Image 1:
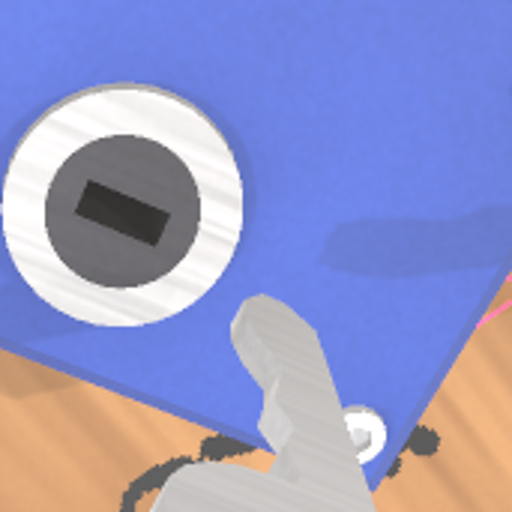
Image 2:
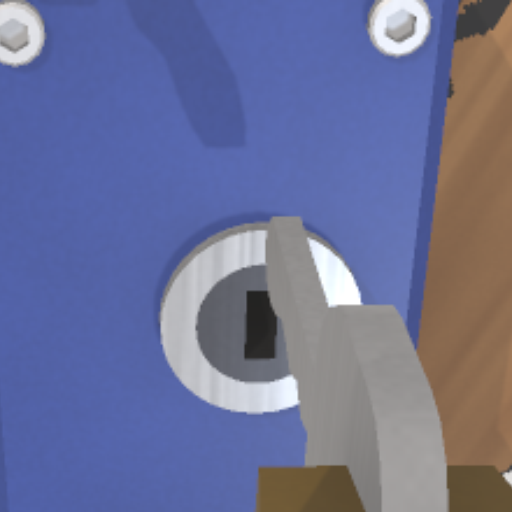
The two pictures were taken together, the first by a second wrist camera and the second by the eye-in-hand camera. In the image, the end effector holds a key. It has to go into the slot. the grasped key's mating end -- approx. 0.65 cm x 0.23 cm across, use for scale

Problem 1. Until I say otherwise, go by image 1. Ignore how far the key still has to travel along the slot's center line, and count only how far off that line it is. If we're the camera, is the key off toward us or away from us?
away from us
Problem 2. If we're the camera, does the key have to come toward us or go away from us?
toward us
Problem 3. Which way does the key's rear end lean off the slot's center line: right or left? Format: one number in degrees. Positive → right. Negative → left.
0
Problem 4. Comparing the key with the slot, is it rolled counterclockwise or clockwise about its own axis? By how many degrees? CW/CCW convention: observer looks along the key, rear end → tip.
Clockwise, 1°
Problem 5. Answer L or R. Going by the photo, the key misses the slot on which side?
R
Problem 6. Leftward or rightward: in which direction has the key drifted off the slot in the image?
Rightward
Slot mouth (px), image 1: (122, 213)
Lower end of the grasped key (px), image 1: (266, 311)
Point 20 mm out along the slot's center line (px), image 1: (133, 315)
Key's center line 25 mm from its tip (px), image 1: (310, 467)
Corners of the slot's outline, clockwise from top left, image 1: (88, 179), (171, 213), (155, 247), (73, 213)
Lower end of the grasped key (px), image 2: (279, 239)
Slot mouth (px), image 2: (261, 325)
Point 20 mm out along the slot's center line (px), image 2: (285, 433)
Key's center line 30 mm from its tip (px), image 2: (328, 415)
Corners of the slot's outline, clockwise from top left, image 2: (246, 291), (278, 290), (275, 358), (244, 359)
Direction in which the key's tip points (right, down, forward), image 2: [-0.02, -0.59, 0.81]
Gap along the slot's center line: 7.8 mm
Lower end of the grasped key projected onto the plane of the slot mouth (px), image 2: (269, 204)
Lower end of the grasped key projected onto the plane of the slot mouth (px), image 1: (255, 272)
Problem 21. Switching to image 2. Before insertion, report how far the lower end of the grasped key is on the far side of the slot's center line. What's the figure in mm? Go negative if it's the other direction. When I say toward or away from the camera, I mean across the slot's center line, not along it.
-11.6
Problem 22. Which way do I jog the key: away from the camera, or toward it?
away
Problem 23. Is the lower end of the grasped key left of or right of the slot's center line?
Right
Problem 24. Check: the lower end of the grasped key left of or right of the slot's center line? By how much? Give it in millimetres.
Right, 3.4 mm
